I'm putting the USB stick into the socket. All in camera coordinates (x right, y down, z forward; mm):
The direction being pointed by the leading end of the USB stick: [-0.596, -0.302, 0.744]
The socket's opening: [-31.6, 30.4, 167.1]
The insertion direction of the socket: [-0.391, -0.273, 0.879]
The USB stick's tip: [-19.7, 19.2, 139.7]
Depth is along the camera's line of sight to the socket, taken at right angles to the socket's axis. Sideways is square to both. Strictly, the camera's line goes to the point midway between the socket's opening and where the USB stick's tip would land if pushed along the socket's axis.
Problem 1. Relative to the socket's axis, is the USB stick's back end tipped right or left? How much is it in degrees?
11 degrees right

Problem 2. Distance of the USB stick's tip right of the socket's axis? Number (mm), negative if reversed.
+9.5

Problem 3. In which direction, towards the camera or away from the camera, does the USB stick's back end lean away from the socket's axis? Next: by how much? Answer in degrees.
9 degrees away

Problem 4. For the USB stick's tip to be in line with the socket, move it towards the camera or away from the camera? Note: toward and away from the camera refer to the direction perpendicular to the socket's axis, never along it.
Away
